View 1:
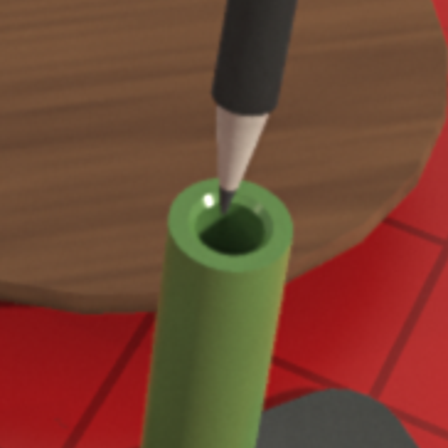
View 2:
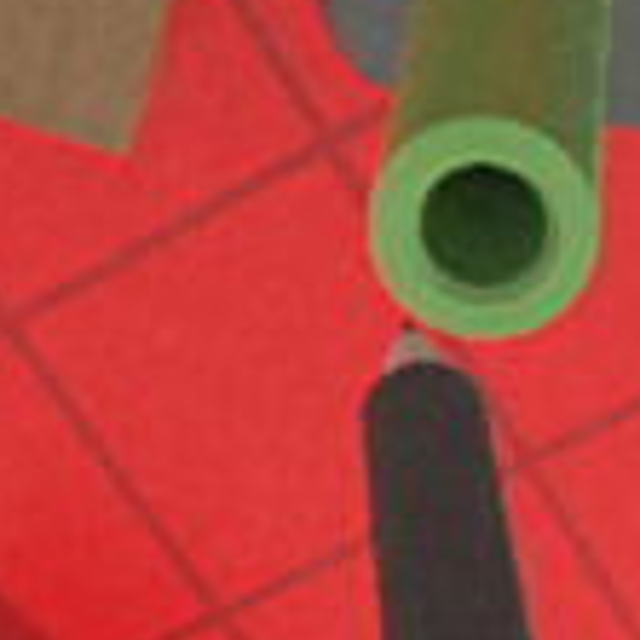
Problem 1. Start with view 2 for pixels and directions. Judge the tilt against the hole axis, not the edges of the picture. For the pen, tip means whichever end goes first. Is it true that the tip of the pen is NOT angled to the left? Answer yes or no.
no

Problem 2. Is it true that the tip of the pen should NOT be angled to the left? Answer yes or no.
yes

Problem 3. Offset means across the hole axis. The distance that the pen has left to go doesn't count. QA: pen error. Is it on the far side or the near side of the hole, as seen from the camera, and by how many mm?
Far side, 3.6 mm

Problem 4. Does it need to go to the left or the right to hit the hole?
right

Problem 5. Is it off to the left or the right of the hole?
left

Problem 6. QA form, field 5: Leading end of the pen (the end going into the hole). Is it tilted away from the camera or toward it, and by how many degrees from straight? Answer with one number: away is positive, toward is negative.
7°

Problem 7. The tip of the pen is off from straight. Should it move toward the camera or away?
toward
